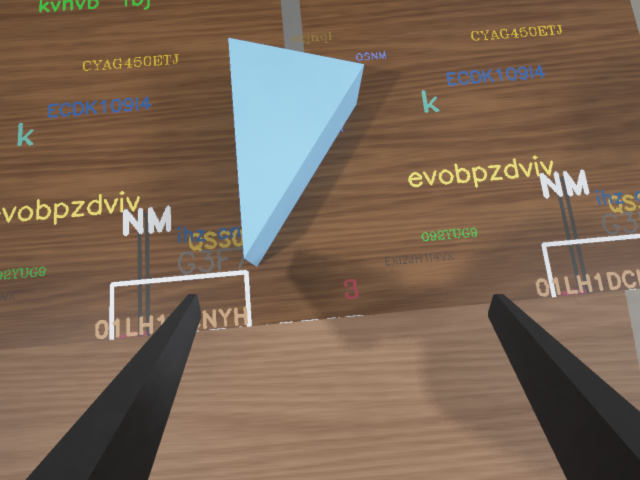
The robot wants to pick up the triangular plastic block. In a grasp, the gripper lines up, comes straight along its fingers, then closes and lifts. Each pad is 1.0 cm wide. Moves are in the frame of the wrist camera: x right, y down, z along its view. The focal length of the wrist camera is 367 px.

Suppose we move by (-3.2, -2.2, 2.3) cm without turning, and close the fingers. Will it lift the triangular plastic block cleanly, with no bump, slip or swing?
Yes

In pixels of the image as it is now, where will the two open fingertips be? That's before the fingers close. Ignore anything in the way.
(139, 241) and (387, 241)

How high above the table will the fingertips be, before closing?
2.5 cm

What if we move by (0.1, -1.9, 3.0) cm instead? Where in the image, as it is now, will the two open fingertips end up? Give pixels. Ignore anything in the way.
(225, 247) and (461, 247)

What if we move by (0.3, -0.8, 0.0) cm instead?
(209, 281) and (500, 281)

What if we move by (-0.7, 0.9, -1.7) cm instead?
(157, 343) and (493, 342)

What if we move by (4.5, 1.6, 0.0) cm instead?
(329, 350) and (619, 349)

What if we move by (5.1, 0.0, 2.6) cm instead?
(342, 293) and (583, 293)

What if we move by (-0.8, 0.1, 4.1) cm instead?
(210, 291) and (431, 291)
